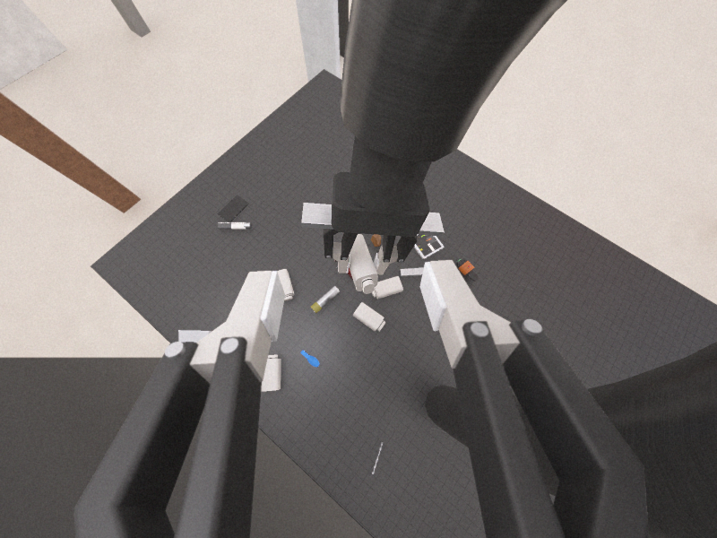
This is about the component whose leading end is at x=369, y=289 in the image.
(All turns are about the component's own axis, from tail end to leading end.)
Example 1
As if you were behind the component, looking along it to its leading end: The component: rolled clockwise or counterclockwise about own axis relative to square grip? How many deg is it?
10° clockwise
